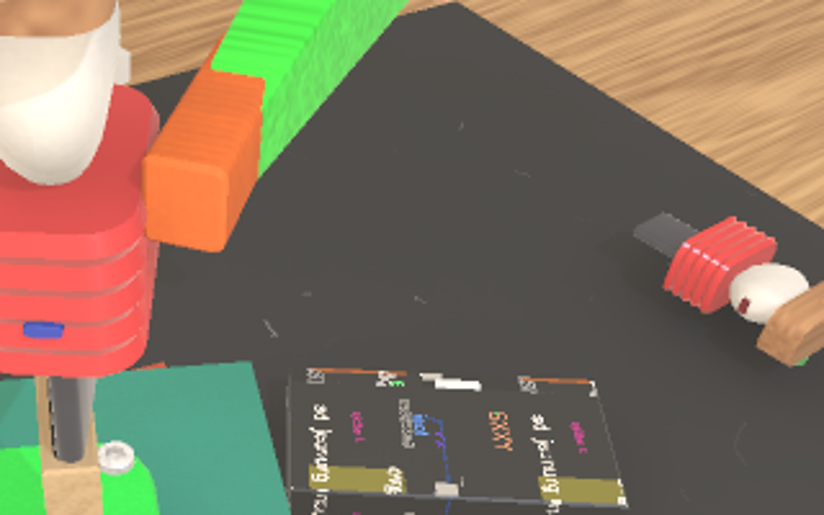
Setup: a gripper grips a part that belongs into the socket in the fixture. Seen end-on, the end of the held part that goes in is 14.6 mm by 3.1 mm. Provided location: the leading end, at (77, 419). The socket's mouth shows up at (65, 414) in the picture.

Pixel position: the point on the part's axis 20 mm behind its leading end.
(65, 270)

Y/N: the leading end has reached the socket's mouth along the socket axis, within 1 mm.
Yes

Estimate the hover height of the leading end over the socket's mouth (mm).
0 mm

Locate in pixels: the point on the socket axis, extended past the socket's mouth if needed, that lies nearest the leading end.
(65, 413)

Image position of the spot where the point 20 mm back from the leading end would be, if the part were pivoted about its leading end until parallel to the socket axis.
(65, 268)

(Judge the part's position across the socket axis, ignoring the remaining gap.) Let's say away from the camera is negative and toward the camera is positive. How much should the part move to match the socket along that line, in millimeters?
-1 mm

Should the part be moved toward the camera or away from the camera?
away from the camera

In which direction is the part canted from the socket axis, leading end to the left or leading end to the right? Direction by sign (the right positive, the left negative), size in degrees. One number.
0

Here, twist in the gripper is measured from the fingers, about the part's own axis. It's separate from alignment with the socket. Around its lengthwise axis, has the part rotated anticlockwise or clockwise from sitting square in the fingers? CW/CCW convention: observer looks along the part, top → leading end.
Anticlockwise

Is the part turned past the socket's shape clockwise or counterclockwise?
clockwise

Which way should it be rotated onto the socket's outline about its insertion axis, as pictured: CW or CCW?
CCW

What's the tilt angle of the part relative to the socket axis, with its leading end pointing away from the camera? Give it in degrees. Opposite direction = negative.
1

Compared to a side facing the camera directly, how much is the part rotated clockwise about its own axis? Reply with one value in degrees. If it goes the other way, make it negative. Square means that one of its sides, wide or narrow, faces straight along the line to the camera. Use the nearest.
10
